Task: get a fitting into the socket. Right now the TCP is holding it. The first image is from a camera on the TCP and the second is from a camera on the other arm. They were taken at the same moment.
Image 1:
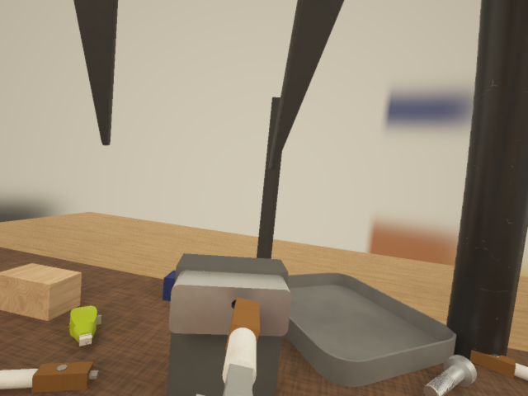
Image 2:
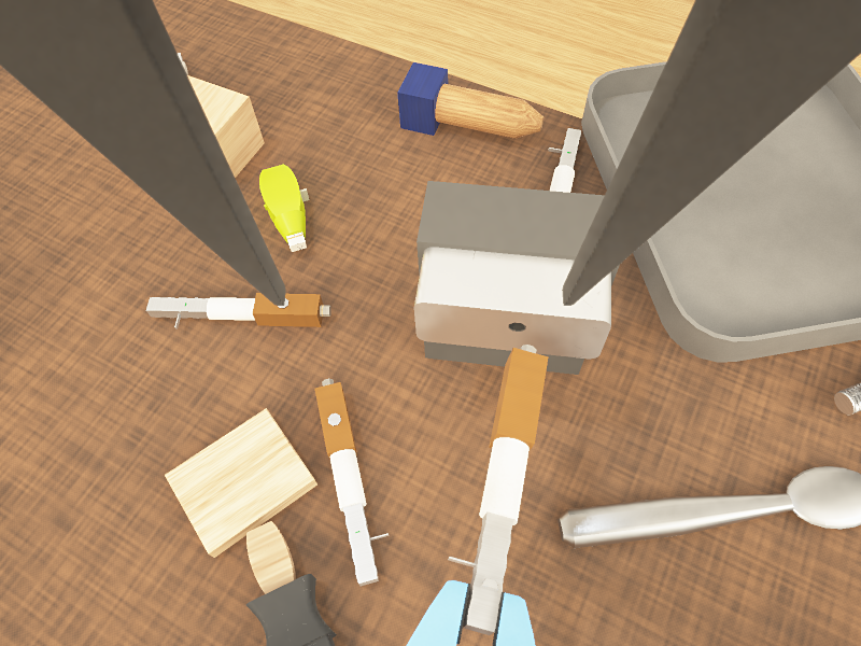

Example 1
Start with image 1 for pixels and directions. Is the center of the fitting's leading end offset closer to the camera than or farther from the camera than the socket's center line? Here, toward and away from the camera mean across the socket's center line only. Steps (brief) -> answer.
Image 1: tip at (245, 307), socket at (236, 304)
Image 2: tip at (528, 348), socket at (517, 327)
Let g be the gap along the axis, d the offset away from image 1's camera, and s the offset to the right in image 1
s ≈ 5.2 mm
In image 1 it looks 1.6 mm out along the axis: 0.42 g + 0.9 d - 0.03 s = 1.6
In image 2 it looks 7.6 mm out along the axis: 0.86 g + 0.5 d - 0.06 s = 7.6
Solving: g = 11.1 mm, d = -3.2 mm
=> Closer

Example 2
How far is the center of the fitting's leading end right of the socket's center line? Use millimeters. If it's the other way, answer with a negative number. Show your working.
Tip at (245, 307), socket at (236, 304)
Gap along the axis ≈ 11.1 mm
Pushed straight in, it lands at (244, 298)
Its miss has a component of 8.5 px right
Scale that way ≈ 1.63 px/mm
Offset = 8.5 / 1.63 = 5.2 mm
=> 5.2

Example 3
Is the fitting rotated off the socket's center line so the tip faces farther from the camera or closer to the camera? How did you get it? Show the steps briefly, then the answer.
If it were straight, the fitting would be seen about 26° from end-on
It's seen about 21° from end-on
Its rear end leans 26 - 21 = 5° closer to the camera, so its tip points farther from the camera
=> Farther

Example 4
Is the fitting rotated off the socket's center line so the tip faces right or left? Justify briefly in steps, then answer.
Tip at (245, 307)
50 mm back along its center line: (241, 353)
If it were straight, that would be at (251, 362)
The difference has a component of 9.7 px left
At about 2.46 px/mm, that's 9.7 / 2.46 = 3.9 mm
Its rear end leans asin(3.9 / 50) = 4° that way, so its tip points right
=> Right
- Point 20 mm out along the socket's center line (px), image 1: (237, 321)
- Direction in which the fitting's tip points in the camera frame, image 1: [-0.04, -0.01, 1.00]
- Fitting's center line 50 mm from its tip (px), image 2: (505, 475)
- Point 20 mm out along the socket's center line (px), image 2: (513, 374)
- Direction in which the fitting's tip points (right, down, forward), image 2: [0.23, -0.80, 0.55]
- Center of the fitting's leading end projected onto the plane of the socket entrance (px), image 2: (530, 323)

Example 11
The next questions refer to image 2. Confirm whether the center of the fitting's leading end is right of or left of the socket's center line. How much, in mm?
Right, 4.8 mm

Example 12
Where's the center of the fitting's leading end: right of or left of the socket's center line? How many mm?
Right, 4.8 mm

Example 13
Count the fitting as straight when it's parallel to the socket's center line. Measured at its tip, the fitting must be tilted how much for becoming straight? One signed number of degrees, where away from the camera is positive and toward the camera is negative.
-5°

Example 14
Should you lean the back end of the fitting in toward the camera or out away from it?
away
